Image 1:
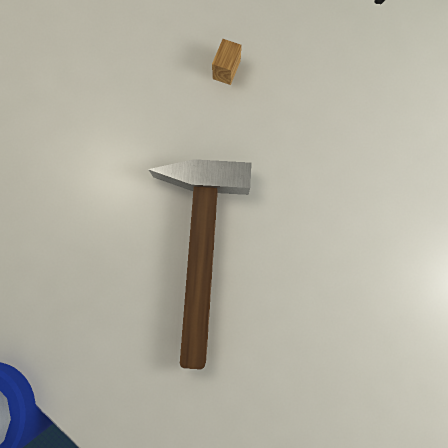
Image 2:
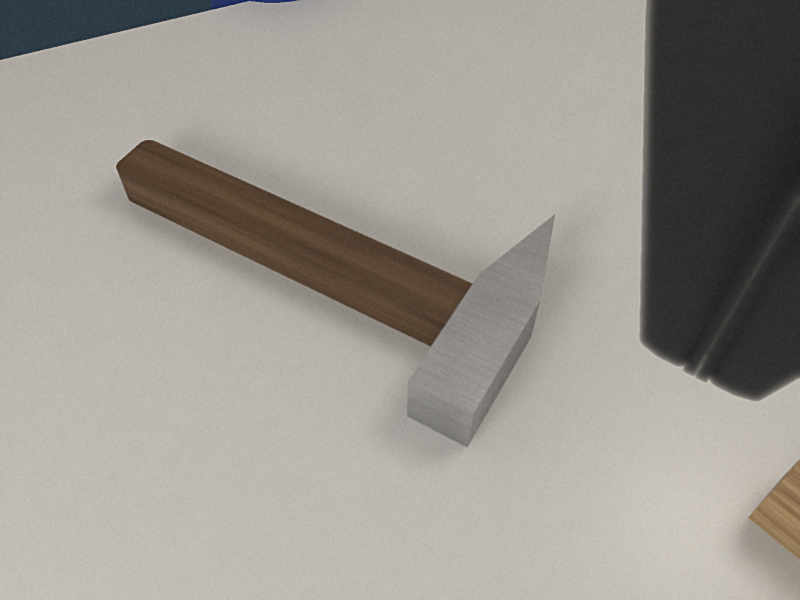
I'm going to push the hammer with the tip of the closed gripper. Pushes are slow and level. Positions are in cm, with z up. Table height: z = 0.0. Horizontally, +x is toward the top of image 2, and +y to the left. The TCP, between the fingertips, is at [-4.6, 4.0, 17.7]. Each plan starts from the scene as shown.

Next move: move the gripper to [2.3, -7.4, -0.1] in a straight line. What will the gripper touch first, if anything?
The block

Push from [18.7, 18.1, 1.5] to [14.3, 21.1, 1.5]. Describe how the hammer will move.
It slides, and turns counterclockwise by about 15° (seen from above).

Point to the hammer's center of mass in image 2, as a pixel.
[465, 324]

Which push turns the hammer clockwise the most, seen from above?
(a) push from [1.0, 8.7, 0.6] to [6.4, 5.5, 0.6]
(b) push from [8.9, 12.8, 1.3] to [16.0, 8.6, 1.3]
(b)

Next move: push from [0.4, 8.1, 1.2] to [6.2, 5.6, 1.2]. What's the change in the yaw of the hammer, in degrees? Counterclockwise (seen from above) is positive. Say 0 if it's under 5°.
0

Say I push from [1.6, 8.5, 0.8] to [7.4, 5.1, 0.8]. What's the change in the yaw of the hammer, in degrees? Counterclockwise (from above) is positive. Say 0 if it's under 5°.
0

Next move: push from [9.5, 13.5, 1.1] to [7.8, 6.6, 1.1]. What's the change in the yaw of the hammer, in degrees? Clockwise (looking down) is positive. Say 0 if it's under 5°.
10

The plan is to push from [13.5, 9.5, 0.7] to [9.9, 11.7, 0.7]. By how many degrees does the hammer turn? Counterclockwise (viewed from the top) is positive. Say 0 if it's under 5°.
23

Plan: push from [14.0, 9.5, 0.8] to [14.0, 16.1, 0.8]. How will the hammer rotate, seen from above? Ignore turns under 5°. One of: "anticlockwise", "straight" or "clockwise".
anticlockwise

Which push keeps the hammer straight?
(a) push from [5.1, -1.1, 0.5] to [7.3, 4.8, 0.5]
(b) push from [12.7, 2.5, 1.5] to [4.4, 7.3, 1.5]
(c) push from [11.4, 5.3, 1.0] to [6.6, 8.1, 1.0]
(a)

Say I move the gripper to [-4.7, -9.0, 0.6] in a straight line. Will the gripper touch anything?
No
